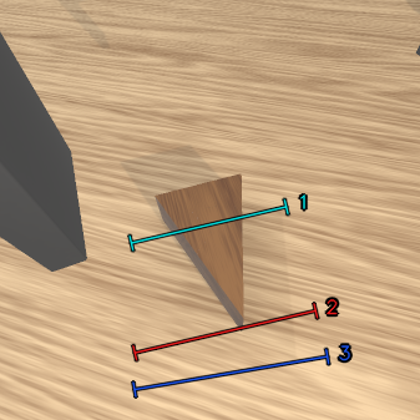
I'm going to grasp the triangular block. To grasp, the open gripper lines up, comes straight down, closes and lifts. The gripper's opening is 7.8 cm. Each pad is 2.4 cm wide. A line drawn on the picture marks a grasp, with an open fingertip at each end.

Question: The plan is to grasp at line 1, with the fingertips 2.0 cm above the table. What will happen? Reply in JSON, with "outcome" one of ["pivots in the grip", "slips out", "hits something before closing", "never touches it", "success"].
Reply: {"outcome": "success"}
